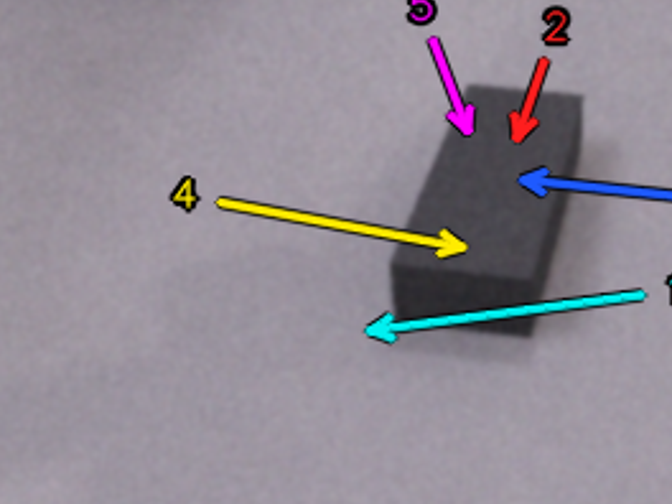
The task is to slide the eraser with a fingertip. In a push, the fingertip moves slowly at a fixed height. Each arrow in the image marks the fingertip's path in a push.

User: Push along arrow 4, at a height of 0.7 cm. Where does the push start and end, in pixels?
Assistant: From (220, 202) to (461, 247)

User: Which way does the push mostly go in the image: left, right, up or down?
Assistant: right

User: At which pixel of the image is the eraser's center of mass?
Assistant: (496, 199)

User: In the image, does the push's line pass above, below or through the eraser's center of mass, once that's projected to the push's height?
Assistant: Below it

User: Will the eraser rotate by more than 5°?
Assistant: Yes
